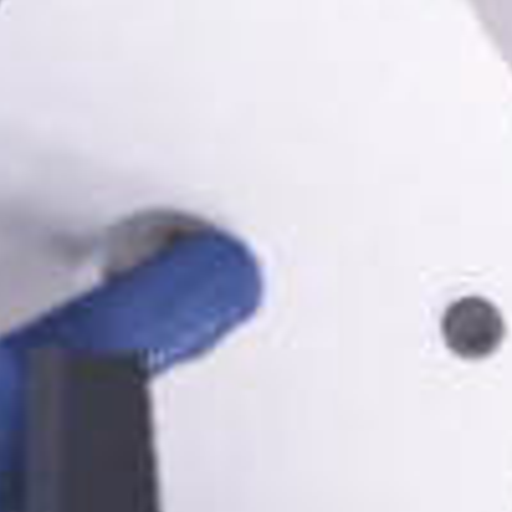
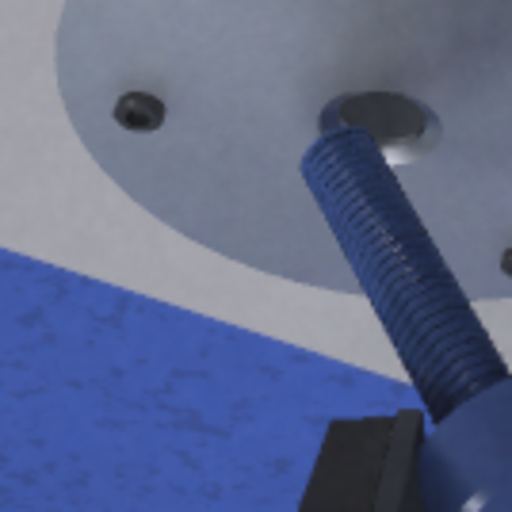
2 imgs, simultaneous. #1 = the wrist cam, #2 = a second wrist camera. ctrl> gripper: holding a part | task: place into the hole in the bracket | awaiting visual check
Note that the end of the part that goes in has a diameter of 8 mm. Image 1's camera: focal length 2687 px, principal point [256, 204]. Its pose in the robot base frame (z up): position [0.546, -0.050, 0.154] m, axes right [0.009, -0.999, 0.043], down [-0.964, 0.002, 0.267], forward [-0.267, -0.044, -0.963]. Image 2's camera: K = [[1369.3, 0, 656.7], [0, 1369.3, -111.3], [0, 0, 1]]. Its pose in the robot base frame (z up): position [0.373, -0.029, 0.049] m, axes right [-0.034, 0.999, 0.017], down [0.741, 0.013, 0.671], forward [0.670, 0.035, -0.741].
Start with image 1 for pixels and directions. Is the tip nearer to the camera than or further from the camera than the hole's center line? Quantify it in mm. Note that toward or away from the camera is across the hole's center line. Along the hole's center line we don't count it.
Nearer, 1.2 mm
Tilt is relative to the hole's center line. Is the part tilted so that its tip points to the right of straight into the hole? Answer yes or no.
yes
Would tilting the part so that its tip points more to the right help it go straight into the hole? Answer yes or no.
no
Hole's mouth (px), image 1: [161, 288]
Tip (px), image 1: [221, 277]
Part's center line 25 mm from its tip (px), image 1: [37, 382]
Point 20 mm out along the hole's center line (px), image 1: [164, 376]
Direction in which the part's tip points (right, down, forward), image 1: [0.48, -0.26, 0.84]
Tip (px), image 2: [335, 152]
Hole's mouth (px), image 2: [380, 128]
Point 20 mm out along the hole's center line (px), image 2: [351, 303]
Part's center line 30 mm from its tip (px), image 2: [466, 386]
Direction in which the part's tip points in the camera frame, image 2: [-0.53, -0.56, 0.64]
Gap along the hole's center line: 2.0 mm
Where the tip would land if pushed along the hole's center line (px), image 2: [339, 136]
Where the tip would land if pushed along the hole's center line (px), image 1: [220, 269]
